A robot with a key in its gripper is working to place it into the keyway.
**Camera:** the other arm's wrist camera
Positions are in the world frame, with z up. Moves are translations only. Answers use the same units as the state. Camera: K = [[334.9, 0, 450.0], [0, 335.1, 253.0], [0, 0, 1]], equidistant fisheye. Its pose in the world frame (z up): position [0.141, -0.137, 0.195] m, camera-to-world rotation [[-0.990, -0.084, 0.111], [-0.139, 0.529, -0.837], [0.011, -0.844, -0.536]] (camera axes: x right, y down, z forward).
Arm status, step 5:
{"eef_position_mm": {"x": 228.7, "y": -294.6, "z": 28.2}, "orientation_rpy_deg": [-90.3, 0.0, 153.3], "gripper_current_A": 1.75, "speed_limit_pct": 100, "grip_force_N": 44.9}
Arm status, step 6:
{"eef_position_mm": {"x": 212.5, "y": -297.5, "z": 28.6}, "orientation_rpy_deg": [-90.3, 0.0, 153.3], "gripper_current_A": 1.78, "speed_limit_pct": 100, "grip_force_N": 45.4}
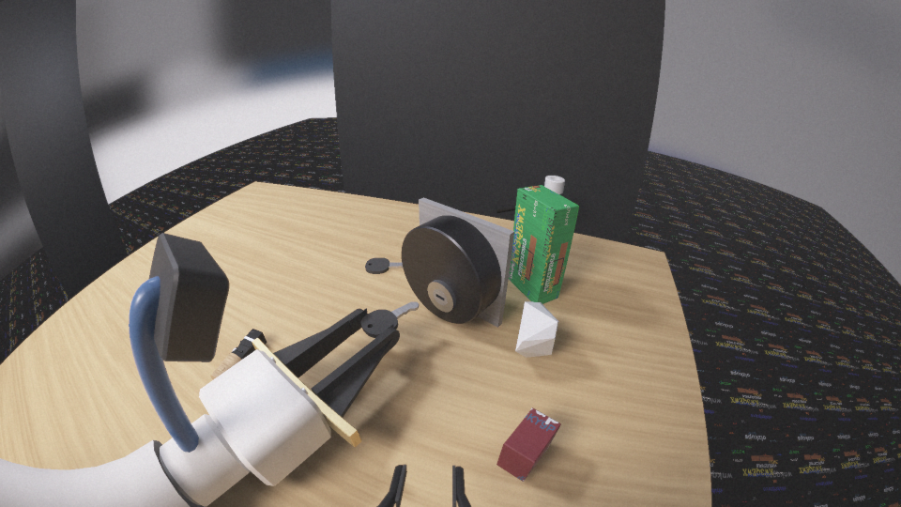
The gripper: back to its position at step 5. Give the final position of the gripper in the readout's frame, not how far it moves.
{"x": 228.7, "y": -294.6, "z": 28.2}
